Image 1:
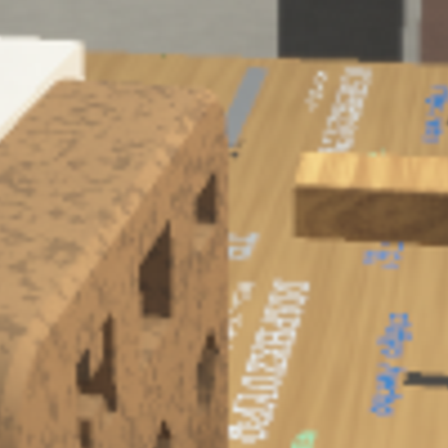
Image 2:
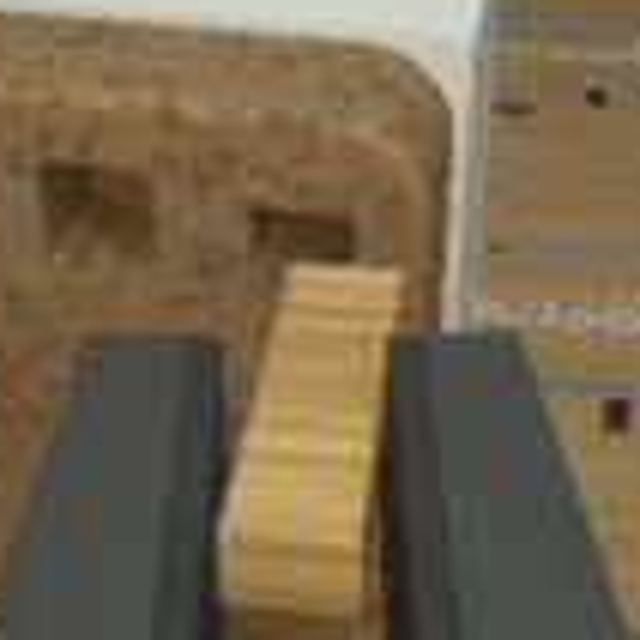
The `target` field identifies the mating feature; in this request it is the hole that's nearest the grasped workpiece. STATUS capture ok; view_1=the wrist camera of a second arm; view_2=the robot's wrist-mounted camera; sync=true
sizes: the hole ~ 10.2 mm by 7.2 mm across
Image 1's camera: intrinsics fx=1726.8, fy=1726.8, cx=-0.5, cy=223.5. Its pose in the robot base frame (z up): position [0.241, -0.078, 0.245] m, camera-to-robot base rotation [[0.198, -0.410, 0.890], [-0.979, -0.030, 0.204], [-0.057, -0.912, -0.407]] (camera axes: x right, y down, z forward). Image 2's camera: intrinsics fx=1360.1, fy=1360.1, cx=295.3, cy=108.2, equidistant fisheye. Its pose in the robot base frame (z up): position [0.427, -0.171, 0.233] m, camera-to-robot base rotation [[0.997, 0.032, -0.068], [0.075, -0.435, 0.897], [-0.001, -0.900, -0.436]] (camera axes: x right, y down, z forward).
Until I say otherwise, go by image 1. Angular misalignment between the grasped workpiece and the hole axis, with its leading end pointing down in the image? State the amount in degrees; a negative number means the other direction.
2
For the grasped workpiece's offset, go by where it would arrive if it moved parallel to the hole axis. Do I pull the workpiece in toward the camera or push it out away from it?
Pull it in toward the camera, 5.2 mm.
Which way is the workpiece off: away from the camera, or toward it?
away
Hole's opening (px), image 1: (205, 213)
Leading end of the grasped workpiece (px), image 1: (299, 193)
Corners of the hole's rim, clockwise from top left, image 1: (216, 167), (216, 224), (194, 261), (193, 202)
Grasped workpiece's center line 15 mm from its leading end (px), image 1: (434, 201)
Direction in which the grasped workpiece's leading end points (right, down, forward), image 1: [-0.96, -0.06, 0.26]
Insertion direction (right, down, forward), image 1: [-0.94, -0.09, 0.34]
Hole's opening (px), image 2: (301, 244)
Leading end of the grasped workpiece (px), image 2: (345, 299)
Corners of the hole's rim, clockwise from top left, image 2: (248, 205), (355, 217), (354, 282), (250, 269)
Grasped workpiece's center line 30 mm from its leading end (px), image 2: (296, 534)
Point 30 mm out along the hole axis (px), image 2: (214, 442)
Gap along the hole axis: 9.4 mm
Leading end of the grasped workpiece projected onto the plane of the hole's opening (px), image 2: (364, 245)
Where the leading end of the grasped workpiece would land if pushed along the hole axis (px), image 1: (218, 186)
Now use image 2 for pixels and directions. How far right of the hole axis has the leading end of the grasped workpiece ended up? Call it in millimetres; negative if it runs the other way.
5.5
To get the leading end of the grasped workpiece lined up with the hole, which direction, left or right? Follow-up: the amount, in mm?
Left, 5.5 mm
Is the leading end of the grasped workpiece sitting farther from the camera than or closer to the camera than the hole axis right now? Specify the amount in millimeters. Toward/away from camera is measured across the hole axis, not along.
Closer, 2.6 mm
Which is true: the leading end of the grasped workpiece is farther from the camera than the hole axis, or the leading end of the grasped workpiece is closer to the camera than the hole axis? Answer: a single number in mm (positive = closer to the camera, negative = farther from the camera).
2.6
